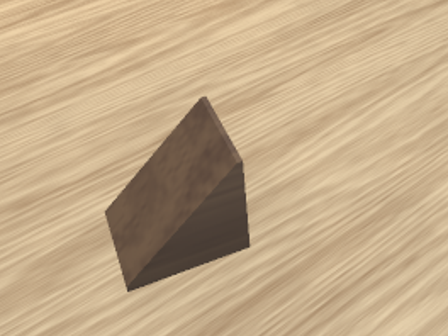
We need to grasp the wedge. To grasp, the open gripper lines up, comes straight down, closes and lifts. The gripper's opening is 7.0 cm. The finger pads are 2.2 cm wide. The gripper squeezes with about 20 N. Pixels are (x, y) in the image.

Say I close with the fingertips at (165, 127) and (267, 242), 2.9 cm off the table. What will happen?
It's held firmly, and lifts cleanly.
